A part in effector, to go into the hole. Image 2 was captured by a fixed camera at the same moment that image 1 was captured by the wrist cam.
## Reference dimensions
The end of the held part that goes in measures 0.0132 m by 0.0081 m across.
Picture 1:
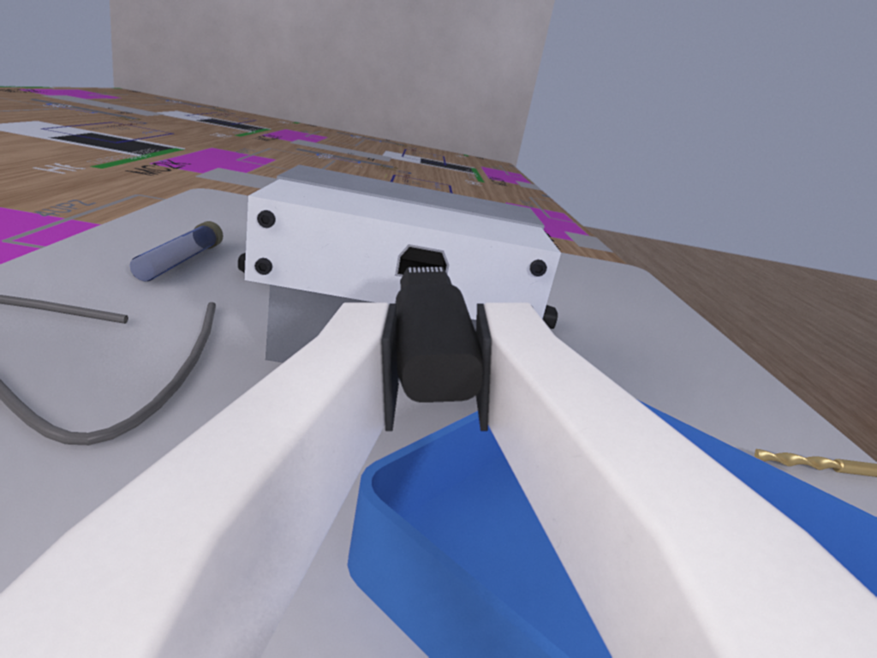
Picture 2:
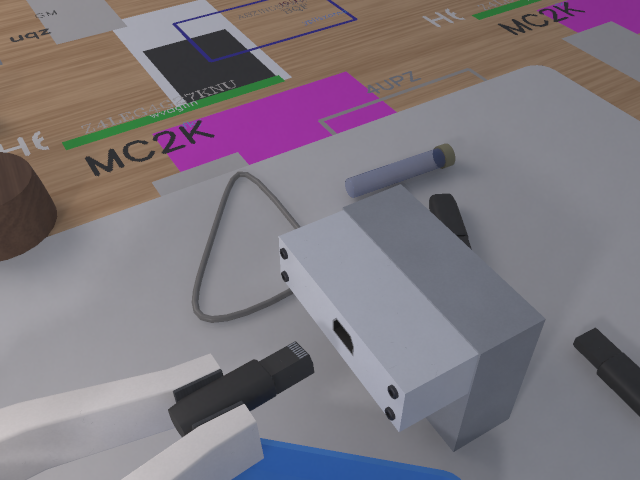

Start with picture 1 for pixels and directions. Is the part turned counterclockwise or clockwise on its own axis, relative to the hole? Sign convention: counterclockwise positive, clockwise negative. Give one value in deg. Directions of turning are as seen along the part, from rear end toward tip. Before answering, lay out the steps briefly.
Across its tip, its midline runs from (400, 282) to (450, 281)
Matched to the hole, that would run from (400, 278) to (449, 285)
So it's rolled about 10° counterclockwise
=> 10
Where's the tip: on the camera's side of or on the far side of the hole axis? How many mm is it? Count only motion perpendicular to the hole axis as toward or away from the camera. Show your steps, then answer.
Picture 1: tip at (425, 281), hole at (423, 263)
Picture 2: tip at (303, 355), hole at (343, 334)
Let g be the gap along the axis, d the offset away from picture 1's camera, and s the offset to the right in picture 1
s ≈ 0.9 mm
In picture 1 it looks 4.7 mm out along the axis: 0.29 g + 0.96 d - 0.01 s = 4.7
In picture 2 it looks 16.6 mm out along the axis: 0.94 g + 0.27 d - 0.22 s = 16.6
Solving: g = 18.0 mm, d = -0.5 mm
=> Camera's side, 0.5 mm
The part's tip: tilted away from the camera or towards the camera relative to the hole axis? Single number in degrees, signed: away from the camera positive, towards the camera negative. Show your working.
If it were straight, the part would be seen about 18° from end-on
It's seen about 19° from end-on
Its rear end leans 19 - 18 = 1° away from the camera, so its tip points towards the camera
=> -1
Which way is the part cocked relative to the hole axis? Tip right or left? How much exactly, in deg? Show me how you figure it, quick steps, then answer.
Tip at (425, 281)
50 mm back along its center line: (441, 371)
If it were straight, that would be at (419, 370)
The difference has a component of 22.0 px right
At about 5.56 px/mm, that's 22.0 / 5.56 = 4.0 mm
Its rear end leans asin(4.0 / 50) = 5° that way, so its tip points left
=> Left, 5 degrees
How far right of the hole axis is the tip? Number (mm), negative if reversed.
0.9
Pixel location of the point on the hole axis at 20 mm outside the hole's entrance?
(421, 285)
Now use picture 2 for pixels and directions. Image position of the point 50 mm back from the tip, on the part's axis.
(184, 423)
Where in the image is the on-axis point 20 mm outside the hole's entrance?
(298, 356)
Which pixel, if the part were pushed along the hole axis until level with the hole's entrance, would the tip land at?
(344, 335)
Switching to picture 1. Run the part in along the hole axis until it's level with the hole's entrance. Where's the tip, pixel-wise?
(426, 262)
